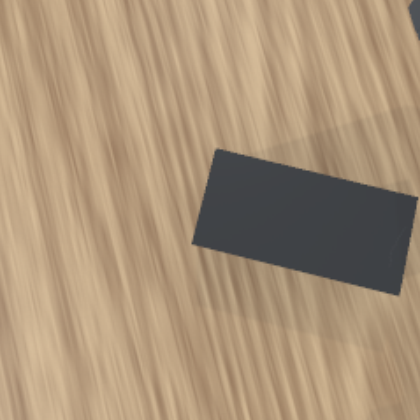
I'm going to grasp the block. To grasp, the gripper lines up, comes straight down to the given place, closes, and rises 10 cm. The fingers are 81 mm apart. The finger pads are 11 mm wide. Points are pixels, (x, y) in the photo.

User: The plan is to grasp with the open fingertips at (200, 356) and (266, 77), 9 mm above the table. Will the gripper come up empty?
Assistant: No
